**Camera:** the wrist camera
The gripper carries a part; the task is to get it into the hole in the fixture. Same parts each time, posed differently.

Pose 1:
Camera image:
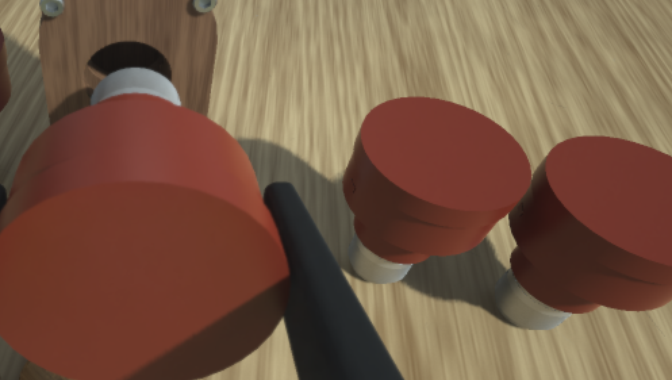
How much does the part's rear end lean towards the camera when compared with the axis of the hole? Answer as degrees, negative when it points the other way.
11

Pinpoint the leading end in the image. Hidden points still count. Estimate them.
[135, 99]

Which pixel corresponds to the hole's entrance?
[127, 78]

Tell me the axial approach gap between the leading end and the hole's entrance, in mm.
9 mm

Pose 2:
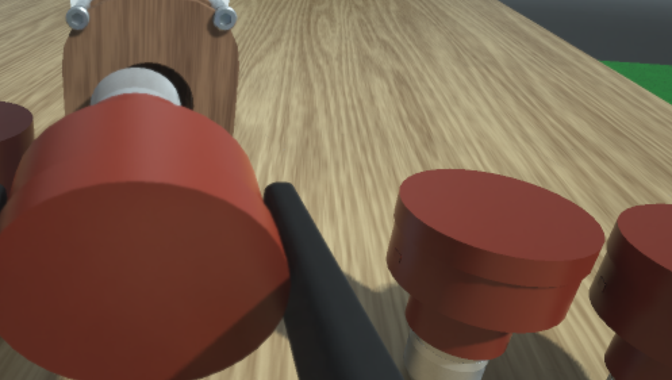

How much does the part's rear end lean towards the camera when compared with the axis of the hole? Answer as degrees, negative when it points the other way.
-10

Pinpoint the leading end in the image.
[135, 99]

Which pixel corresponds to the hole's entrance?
[148, 106]

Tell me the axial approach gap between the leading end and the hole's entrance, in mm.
3 mm

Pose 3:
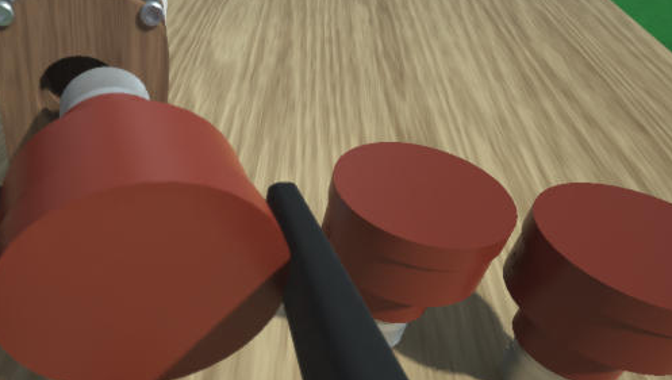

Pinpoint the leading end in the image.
[103, 99]

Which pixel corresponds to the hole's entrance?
[81, 97]

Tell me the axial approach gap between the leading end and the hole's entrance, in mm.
5 mm

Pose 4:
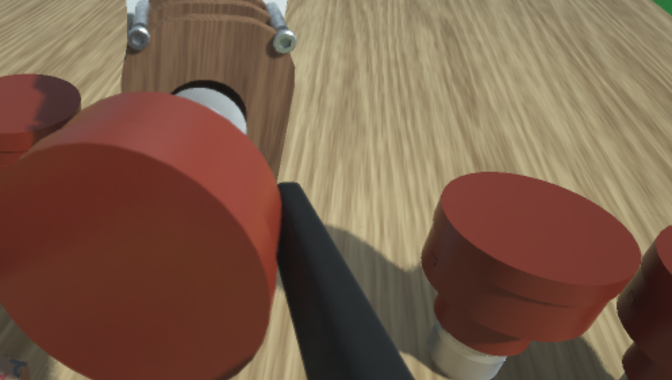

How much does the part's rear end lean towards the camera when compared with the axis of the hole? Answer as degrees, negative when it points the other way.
8

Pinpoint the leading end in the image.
[205, 123]

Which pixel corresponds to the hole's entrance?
[202, 119]

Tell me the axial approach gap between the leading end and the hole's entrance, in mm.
8 mm

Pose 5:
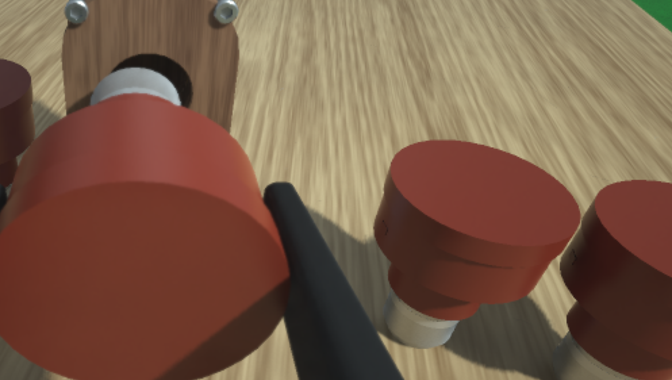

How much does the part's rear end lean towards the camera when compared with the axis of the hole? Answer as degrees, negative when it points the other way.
0

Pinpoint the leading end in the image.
[135, 99]

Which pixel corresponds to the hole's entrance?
[147, 94]

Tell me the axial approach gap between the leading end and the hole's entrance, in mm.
6 mm

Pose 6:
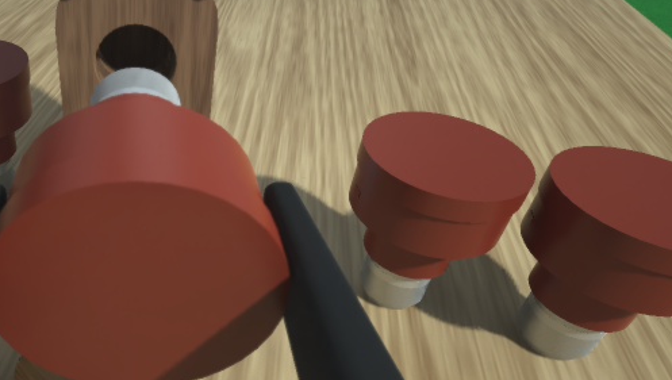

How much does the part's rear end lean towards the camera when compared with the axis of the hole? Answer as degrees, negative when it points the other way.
0

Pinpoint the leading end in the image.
[135, 99]

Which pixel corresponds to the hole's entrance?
[135, 63]

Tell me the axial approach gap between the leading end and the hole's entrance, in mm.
24 mm

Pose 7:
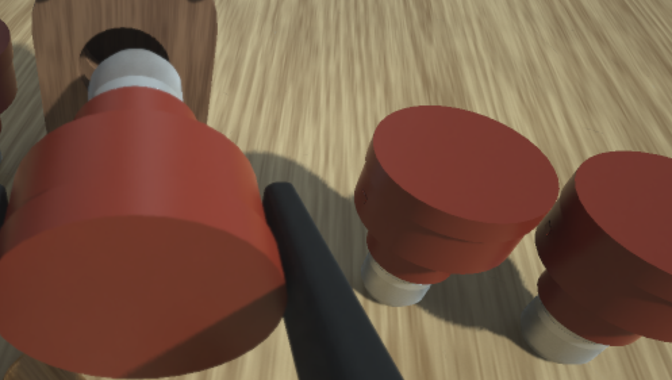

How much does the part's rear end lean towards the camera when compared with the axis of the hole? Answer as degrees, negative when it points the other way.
0

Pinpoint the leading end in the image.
[135, 79]

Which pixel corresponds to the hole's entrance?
[123, 68]

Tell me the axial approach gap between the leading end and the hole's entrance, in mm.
5 mm

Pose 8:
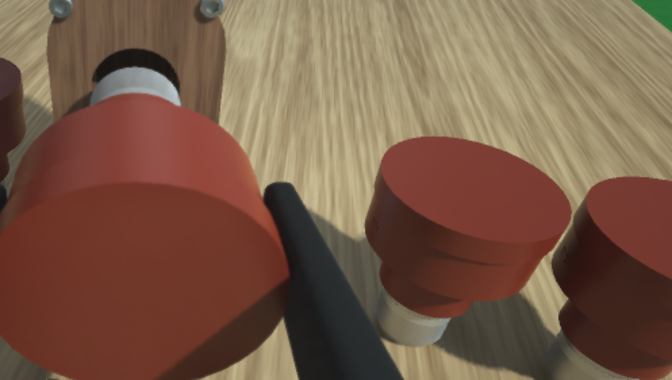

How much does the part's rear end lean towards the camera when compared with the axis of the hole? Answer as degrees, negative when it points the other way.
0

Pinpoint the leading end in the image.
[135, 98]

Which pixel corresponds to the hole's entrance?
[134, 90]

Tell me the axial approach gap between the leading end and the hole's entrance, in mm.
5 mm
